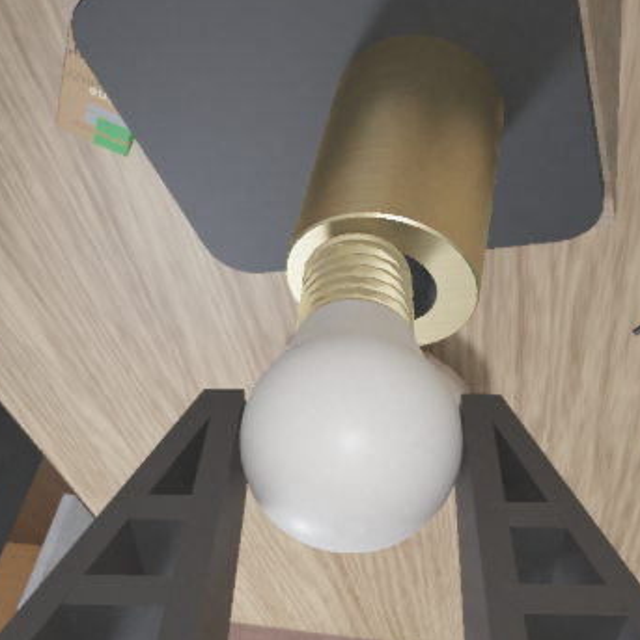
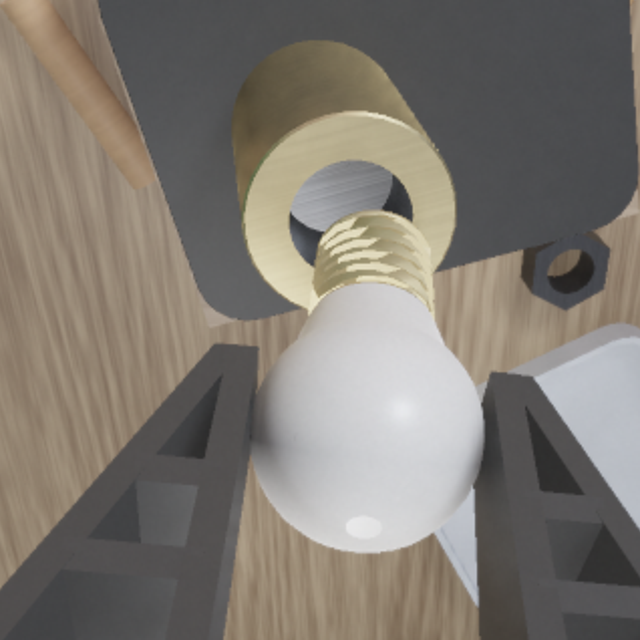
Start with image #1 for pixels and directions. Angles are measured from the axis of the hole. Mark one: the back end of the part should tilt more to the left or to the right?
left
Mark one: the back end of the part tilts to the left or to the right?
right
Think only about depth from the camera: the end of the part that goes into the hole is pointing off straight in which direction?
Away from the camera
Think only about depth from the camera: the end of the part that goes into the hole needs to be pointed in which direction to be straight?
Toward the camera
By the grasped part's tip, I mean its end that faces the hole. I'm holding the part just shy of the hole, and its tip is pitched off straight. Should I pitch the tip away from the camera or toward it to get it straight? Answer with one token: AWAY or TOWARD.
TOWARD
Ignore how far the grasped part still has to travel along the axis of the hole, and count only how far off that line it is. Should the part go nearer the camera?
No
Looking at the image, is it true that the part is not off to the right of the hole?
Yes
